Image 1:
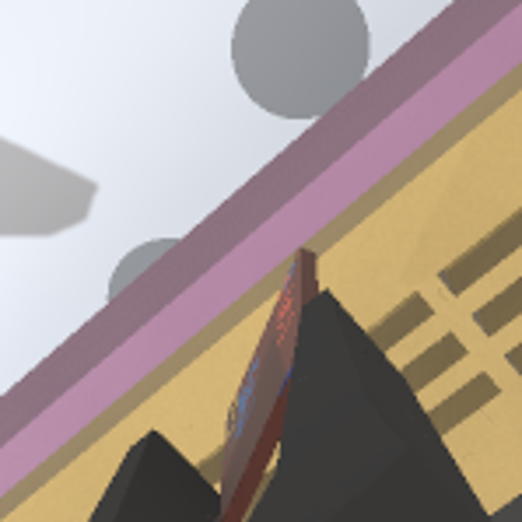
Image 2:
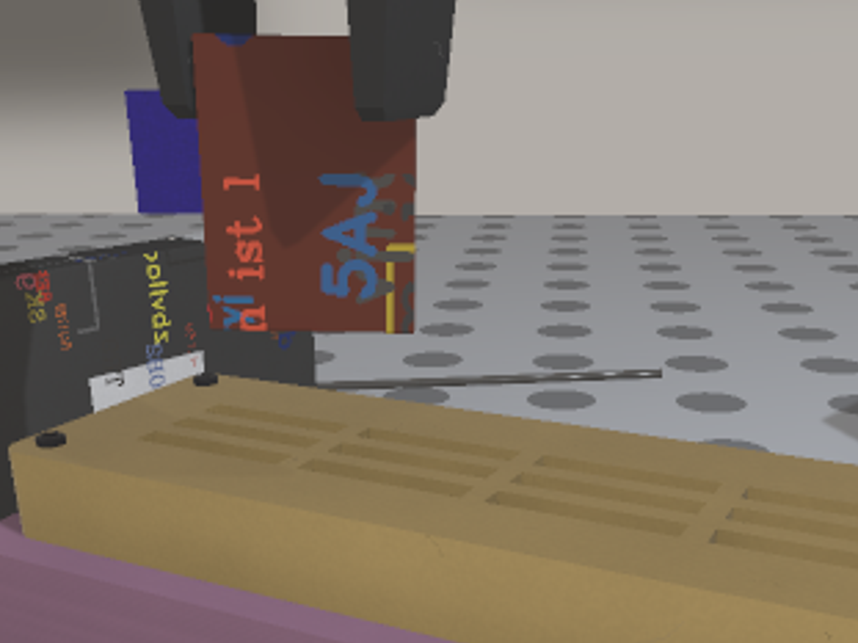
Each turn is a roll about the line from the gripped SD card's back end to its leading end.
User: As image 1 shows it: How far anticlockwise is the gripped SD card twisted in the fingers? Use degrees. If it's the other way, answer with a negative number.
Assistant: 27.0

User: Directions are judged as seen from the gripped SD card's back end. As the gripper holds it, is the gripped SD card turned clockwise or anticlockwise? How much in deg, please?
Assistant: 27.0 degrees anticlockwise

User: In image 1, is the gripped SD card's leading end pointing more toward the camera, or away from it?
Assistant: away
